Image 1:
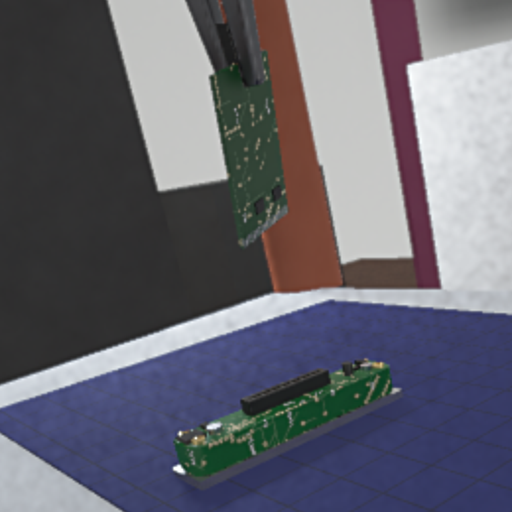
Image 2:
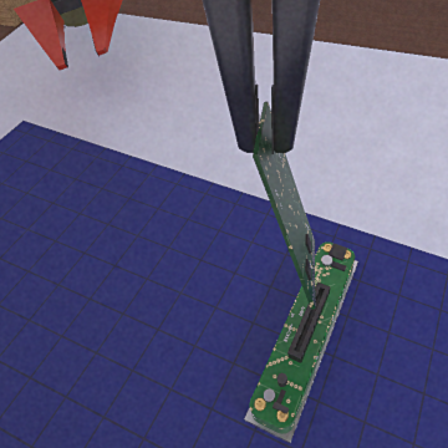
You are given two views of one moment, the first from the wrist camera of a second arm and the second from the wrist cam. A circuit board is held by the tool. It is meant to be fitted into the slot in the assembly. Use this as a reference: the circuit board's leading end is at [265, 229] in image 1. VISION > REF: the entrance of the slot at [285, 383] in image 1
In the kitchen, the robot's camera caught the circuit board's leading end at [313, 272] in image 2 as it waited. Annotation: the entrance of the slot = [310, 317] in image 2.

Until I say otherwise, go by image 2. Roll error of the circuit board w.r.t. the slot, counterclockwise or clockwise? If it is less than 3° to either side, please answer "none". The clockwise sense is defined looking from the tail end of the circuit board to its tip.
counterclockwise
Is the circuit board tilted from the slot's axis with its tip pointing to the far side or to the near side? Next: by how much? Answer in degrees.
near side, 14°
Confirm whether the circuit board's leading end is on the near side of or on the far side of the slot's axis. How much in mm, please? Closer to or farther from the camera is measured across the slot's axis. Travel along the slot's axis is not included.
near side, 10 mm
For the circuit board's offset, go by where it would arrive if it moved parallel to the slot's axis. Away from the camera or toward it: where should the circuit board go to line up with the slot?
Away from it
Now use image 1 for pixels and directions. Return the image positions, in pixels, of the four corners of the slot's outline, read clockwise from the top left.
[248, 397], [317, 370], [320, 370], [250, 398]
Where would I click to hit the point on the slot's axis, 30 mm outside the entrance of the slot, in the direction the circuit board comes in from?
[270, 319]
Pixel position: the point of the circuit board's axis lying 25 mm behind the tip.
[256, 174]
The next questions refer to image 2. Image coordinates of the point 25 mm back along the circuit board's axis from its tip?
[296, 226]
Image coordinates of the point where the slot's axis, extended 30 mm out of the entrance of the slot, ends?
[311, 292]
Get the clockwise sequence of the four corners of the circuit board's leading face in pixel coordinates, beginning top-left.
[311, 241], [314, 240], [315, 309], [311, 309]
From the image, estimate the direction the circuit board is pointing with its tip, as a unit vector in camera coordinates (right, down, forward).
[0.28, 0.80, 0.52]
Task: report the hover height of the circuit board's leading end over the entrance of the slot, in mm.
68 mm
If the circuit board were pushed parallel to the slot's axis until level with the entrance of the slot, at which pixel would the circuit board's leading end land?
[309, 336]
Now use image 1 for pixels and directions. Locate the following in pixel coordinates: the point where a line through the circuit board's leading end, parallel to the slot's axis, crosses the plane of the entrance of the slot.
[298, 376]
